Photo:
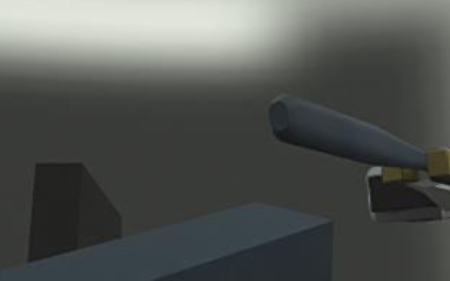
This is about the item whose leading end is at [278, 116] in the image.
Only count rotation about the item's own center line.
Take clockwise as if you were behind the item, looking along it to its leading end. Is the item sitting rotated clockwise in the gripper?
Yes

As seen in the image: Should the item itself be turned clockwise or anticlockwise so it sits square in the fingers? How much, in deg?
Clockwise, 4°
